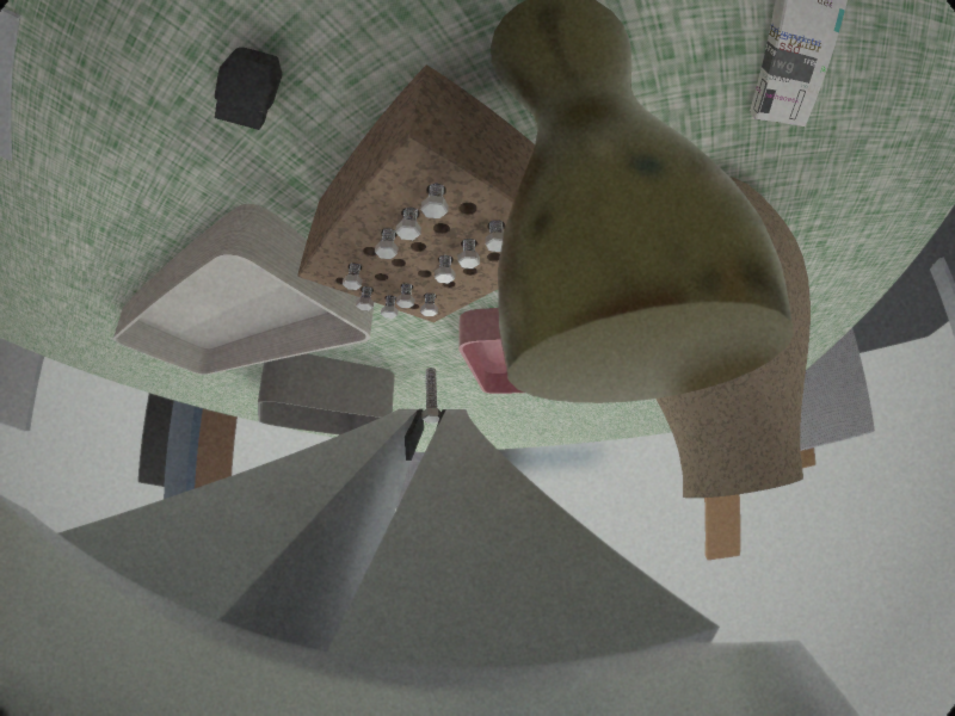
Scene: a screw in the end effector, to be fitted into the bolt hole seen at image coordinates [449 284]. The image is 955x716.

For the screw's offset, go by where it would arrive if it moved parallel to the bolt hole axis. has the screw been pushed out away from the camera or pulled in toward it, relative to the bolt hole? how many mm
pushed out away from the camera, 4.2 mm
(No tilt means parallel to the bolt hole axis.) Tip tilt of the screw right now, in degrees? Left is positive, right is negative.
+3.2°
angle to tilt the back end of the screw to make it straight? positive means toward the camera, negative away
-15.3°
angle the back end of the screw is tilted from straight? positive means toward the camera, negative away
+15.3°
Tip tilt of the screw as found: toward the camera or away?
As found, the tip is tilted 15.3° away from the camera.
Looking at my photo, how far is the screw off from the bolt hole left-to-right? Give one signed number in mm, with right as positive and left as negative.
-5.4 mm
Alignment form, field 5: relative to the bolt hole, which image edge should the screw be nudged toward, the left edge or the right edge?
Right edge
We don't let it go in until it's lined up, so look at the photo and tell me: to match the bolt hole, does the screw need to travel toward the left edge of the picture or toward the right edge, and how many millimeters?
Toward the right edge, 5.4 mm
